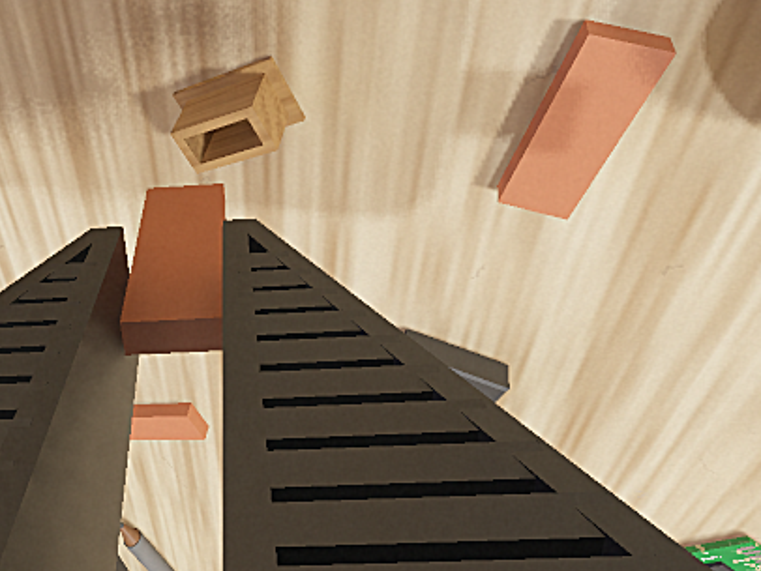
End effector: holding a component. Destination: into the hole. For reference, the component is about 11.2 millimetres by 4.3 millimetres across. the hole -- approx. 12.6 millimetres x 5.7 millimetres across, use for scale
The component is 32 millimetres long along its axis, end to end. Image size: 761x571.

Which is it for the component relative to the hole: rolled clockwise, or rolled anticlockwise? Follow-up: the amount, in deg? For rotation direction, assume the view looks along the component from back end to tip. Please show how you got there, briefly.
Across its tip, its midline runs from (148, 201) to (225, 196)
Matched to the hole, that would run from (153, 214) to (220, 182)
So it's rolled about 24° clockwise
Answer: 24 degrees clockwise
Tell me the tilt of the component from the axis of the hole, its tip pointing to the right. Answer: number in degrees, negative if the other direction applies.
-9
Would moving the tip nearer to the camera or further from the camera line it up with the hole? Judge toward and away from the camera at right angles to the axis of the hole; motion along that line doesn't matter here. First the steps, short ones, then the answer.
Tip at (186, 198), hole at (222, 142)
Gap along the axis ≈ 17.2 mm
Pushed straight in, it lands at (216, 130)
Its miss has a component of 8.1 px nearer to the camera
Scale that way ≈ 4.67 px/mm
Offset = 8.1 / 4.67 = 1.7 mm
Answer: Further
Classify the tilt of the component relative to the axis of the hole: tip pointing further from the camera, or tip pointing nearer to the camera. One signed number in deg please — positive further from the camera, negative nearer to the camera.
20
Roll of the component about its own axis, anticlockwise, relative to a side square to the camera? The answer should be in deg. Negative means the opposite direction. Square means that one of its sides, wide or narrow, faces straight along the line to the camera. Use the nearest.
9
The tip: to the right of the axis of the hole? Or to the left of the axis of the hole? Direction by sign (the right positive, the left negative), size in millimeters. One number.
-1.6
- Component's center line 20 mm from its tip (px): (180, 273)
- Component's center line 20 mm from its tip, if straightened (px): (141, 302)
